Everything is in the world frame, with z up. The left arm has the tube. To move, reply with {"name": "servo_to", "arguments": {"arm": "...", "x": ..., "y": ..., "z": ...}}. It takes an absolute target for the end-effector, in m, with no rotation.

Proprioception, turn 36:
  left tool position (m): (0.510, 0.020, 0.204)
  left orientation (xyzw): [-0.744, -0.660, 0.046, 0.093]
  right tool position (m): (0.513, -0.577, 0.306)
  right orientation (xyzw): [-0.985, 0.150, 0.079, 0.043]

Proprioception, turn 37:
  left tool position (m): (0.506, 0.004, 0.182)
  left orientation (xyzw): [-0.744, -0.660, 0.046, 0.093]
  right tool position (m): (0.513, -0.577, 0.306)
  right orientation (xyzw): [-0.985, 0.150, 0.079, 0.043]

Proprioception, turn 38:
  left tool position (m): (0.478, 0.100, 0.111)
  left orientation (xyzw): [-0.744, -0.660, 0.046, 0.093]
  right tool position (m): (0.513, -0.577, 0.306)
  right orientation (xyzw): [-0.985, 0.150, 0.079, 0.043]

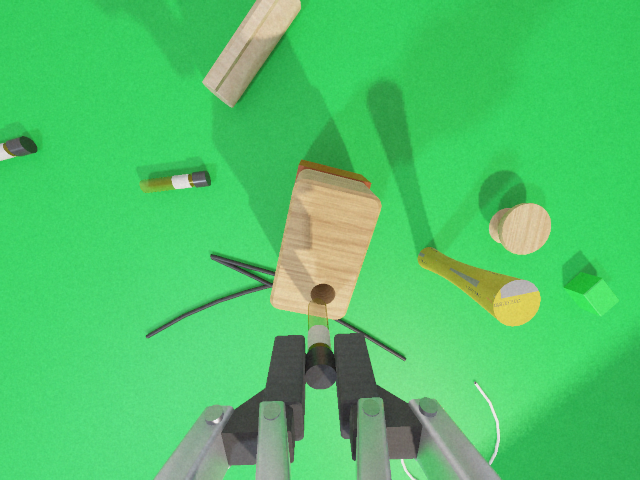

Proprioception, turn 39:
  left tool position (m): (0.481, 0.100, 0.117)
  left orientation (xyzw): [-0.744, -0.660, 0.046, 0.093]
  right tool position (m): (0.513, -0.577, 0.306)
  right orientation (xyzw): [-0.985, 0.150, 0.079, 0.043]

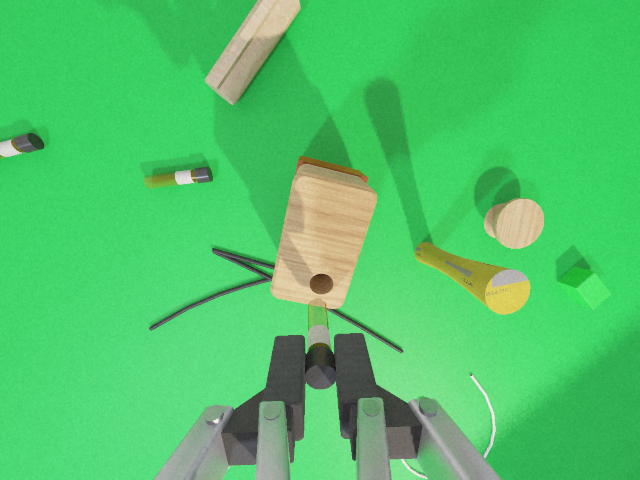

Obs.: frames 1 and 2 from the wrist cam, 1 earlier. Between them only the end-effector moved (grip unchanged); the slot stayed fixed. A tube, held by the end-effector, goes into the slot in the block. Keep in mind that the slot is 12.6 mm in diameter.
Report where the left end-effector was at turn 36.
(0.510, 0.020, 0.204)

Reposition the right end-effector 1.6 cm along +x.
{"name": "servo_to", "arguments": {"arm": "right", "x": 0.529, "y": -0.577, "z": 0.306}}
